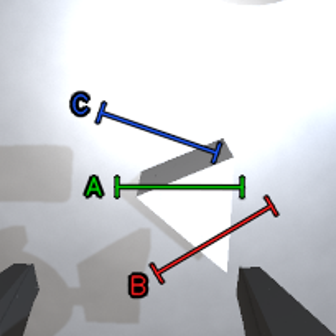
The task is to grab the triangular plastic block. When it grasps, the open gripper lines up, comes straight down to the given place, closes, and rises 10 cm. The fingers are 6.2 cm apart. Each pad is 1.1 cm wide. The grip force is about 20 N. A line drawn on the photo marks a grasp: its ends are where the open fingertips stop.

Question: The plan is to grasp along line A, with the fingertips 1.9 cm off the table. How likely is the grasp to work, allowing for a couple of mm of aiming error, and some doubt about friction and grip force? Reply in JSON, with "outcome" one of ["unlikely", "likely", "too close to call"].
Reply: {"outcome": "likely"}
